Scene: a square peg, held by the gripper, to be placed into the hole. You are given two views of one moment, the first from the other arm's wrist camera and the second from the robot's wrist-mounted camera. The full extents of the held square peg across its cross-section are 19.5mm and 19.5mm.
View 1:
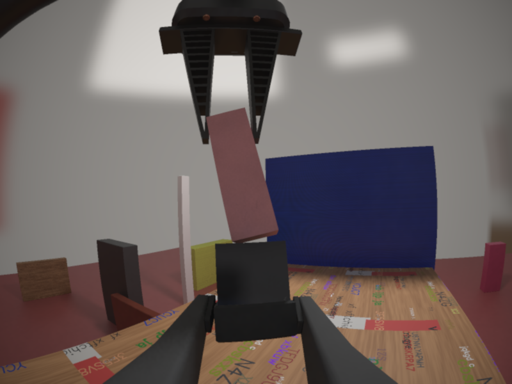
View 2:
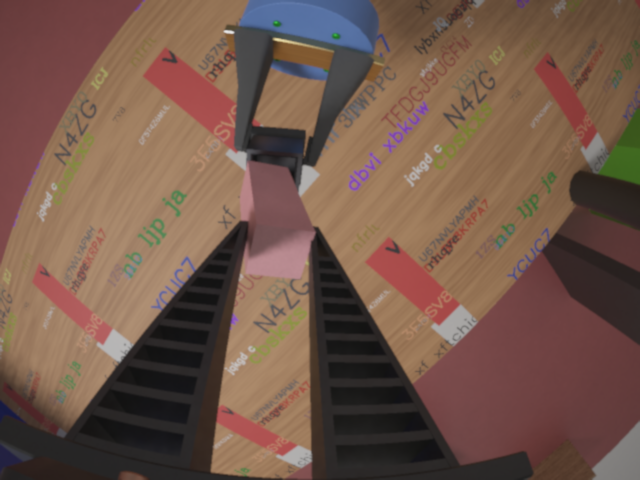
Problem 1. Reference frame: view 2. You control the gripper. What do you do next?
Tilt the square peg's back end 10 degrees left and 5 degrees farther from the camera, pivoting on its tip. Twist it 10 degrees counterclockwise, as seen from its back end. Shift the square peg 0.0039 m right and 0.0021 m closer to the camera. Then push it straight in.
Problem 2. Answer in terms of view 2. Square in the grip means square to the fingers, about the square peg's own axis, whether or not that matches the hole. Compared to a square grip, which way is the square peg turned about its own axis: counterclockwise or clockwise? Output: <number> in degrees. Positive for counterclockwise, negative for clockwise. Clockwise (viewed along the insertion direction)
-10
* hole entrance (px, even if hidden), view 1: [247, 247]
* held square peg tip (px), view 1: [256, 237]
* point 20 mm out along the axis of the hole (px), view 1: [245, 203]
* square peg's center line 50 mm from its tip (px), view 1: [232, 139]
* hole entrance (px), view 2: [272, 176]
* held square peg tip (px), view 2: [263, 182]
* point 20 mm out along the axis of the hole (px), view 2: [269, 195]
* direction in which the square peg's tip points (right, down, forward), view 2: [-0.23, -0.52, 0.82]
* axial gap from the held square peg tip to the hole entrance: 0.0043 m
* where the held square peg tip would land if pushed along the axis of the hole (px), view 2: [264, 179]
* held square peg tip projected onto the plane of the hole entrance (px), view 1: [256, 247]
